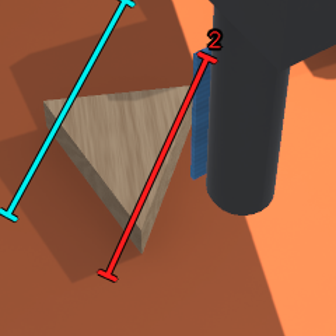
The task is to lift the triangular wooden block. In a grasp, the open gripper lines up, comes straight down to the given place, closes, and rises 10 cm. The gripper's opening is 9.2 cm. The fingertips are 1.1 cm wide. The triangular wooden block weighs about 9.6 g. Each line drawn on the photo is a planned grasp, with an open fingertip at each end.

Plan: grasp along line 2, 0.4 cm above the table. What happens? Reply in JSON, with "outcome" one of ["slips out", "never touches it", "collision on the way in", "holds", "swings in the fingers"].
{"outcome": "holds"}
